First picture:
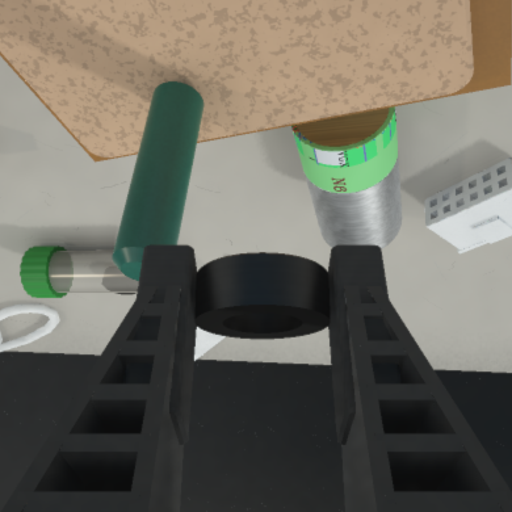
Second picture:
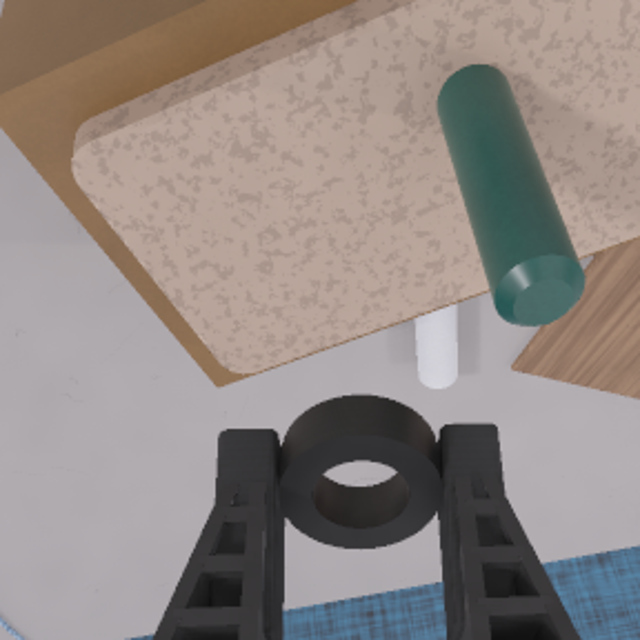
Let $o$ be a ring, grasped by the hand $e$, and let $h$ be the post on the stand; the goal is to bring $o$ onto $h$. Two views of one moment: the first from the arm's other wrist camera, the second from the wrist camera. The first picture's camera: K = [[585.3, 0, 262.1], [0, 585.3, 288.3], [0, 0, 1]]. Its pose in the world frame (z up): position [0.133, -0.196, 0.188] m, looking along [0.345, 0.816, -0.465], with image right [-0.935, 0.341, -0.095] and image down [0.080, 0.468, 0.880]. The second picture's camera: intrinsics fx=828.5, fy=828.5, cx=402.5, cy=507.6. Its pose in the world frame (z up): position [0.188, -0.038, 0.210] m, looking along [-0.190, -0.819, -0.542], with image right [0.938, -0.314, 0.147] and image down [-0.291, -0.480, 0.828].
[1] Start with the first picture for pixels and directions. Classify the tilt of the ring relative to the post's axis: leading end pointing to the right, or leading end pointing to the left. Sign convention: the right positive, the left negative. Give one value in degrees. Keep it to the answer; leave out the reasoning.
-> -7
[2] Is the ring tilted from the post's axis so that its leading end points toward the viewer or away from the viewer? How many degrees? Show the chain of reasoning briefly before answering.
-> Leading end at (262, 275)
10 mm back along its center line: (262, 338)
If it were straight, that would be at (256, 334)
The difference has a component of 4.1 px away from the viewer
At about 2.75 px/mm, that's 4.1 / 2.75 = 1.5 mm
Its tail end leans asin(1.5 / 10) = 9° that way, so its leading end points toward the viewer
Answer: toward, 9°
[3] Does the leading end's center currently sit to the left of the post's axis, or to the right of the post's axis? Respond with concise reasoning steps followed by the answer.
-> Leading end at (262, 275), post at (140, 272)
Gap along the axis ≈ 7.7 mm
Pushed straight on, it lands at (267, 234)
Its miss has a component of 117.6 px to the right
Scale that way ≈ 5.72 px/mm
Offset = 117.6 / 5.72 = 20.6 mm
Answer: right
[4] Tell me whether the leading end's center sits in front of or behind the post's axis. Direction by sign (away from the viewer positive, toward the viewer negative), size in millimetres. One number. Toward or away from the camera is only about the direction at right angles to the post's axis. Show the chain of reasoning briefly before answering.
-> The first picture: leading end at (262, 275), post at (140, 272)
The second picture: leading end at (360, 454), post at (543, 303)
Let g be the gap along the axis, d the offset away from the first picture's camera, and s the offset to the right in the first picture
s ≈ 20.6 mm
In the first picture it looks -3.5 mm out along the axis: 0.89 g + 0.46 d - 0.05 s = -3.5
In the second picture it looks 9.6 mm out along the axis: 0.72 g - 0.58 d - 0.38 s = 9.6
Solving: g = 7.8 mm, d = -20.4 mm
Answer: -20.4
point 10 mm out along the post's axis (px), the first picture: (130, 319)
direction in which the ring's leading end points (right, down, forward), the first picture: [0.00, -0.95, 0.31]
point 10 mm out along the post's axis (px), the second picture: (563, 362)
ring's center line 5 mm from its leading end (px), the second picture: (360, 480)
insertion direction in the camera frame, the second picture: [-0.15, -0.83, 0.54]
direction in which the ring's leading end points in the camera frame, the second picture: [-0.06, -0.73, 0.68]
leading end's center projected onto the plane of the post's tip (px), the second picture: (353, 409)
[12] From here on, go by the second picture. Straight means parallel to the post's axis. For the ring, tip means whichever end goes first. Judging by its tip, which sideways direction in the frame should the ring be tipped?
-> Left
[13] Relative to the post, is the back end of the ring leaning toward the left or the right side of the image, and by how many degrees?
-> Toward the left side, 3 degrees
